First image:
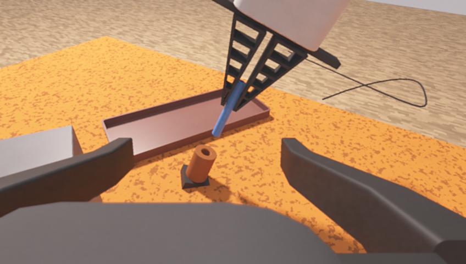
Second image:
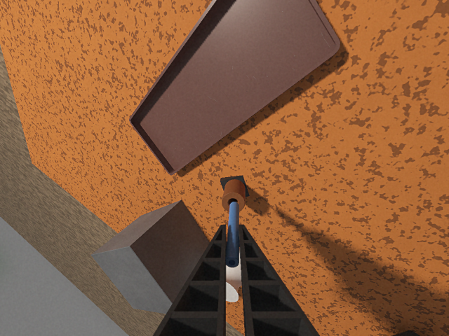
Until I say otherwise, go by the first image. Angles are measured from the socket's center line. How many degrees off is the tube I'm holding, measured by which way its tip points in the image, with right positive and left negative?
-2°
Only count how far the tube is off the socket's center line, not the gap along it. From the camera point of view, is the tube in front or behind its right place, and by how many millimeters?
Behind, 9 mm
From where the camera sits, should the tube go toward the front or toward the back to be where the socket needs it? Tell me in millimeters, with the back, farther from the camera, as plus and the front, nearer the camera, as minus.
-9 mm
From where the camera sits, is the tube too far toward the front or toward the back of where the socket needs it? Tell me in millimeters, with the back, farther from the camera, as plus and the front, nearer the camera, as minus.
+9 mm
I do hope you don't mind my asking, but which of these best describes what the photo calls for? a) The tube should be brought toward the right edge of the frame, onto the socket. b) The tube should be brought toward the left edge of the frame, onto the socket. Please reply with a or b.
b
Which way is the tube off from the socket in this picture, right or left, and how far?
Right, 2 mm
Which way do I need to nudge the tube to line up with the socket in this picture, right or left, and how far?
Left, 2 mm
